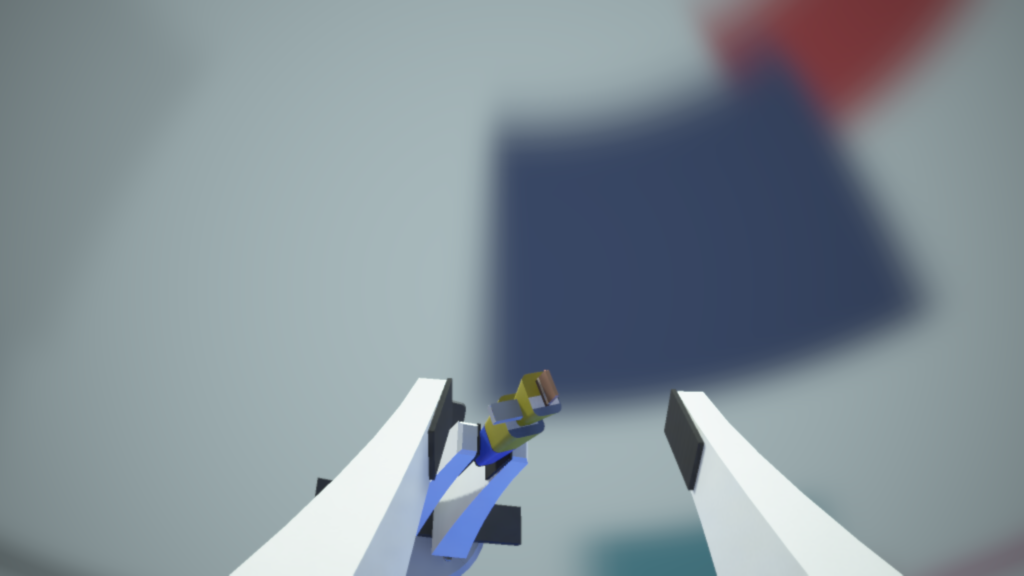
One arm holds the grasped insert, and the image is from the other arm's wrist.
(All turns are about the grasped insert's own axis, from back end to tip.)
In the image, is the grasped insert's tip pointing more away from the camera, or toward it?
Toward
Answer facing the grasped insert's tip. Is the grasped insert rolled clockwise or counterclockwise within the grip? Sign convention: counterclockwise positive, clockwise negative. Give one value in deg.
20.7
